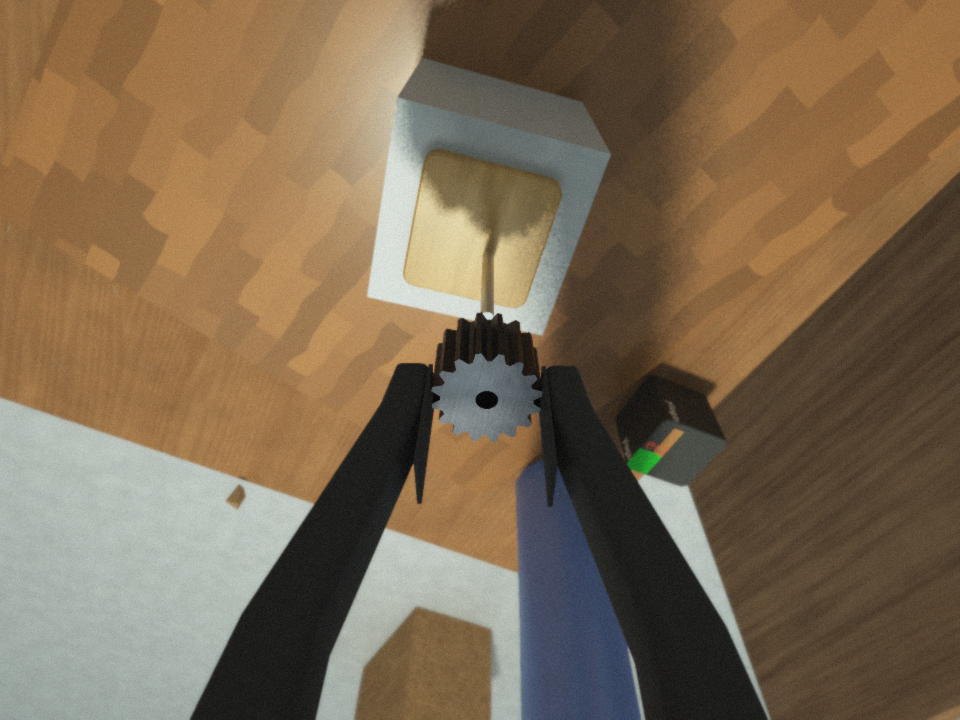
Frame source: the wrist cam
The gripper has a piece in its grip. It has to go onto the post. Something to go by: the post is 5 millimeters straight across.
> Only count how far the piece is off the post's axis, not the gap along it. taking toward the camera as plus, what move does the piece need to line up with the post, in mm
-3.9 mm
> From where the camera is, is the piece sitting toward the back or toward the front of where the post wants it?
front
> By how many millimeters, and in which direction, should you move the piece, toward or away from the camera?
3.9 mm away from the camera
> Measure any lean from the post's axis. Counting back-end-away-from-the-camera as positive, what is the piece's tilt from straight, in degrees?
-2.2 degrees
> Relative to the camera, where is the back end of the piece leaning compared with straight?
Toward the camera
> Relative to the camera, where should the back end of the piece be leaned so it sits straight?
Away from the camera
